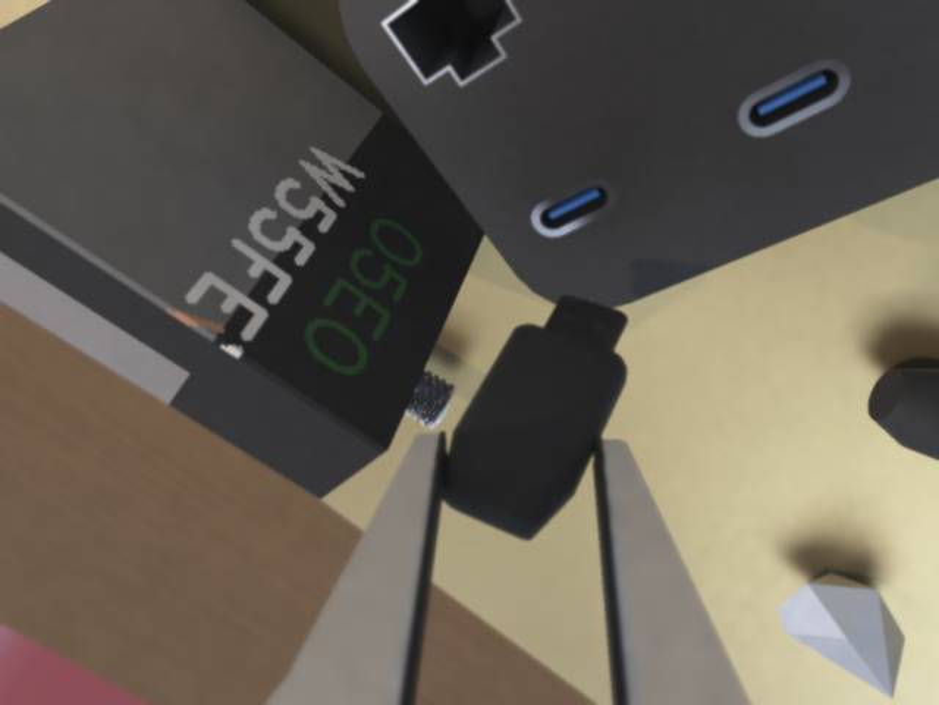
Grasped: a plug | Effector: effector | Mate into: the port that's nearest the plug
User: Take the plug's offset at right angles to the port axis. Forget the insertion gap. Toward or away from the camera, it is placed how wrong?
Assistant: Too far away from the camera
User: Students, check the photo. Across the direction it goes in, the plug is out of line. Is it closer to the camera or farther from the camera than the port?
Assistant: Farther
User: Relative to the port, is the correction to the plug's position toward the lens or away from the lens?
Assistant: Toward the lens
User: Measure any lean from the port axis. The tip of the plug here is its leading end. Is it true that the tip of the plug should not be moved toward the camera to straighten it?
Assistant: Yes
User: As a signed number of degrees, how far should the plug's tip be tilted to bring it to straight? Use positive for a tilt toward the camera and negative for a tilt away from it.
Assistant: -12.4°
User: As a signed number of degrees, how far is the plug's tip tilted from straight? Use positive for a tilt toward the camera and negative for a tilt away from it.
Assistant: +12.4°
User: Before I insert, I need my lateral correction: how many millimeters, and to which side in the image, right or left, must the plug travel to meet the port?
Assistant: 3.8 mm, left
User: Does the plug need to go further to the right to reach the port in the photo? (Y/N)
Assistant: N
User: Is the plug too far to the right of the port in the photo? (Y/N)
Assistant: Y
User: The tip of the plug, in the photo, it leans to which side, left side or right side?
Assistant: right
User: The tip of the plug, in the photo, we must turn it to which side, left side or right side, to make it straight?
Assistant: left
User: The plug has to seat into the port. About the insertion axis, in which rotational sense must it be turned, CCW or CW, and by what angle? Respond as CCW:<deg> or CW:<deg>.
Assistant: CCW:33.6
